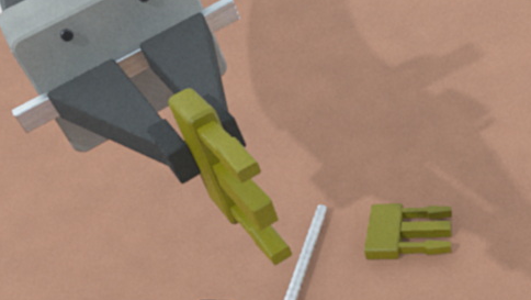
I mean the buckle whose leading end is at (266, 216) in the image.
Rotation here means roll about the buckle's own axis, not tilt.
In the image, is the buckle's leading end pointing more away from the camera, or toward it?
Toward

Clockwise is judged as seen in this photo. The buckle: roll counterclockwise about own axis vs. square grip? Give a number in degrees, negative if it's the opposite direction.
-3
